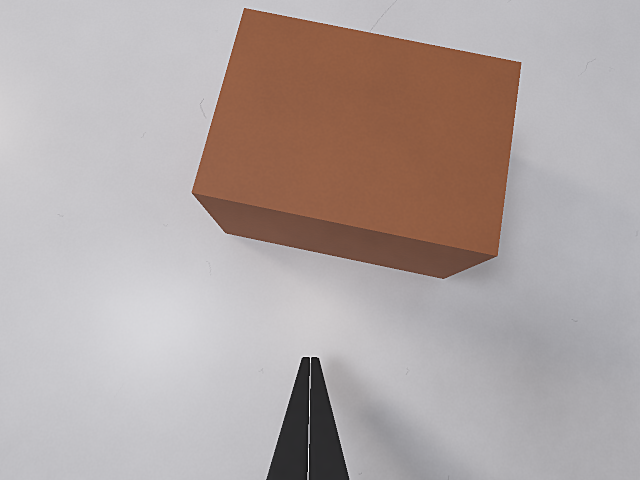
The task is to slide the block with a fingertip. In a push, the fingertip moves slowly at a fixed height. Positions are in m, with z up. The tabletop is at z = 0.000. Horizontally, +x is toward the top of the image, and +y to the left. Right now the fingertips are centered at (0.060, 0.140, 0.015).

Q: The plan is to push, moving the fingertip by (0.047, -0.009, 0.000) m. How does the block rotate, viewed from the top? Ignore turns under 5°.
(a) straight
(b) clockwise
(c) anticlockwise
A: a

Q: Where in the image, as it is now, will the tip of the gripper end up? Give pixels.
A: (342, 199)

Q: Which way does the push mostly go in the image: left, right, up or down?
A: up

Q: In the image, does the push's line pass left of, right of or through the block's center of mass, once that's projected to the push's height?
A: Through it

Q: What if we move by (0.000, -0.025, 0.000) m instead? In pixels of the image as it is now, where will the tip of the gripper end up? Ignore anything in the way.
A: (405, 369)
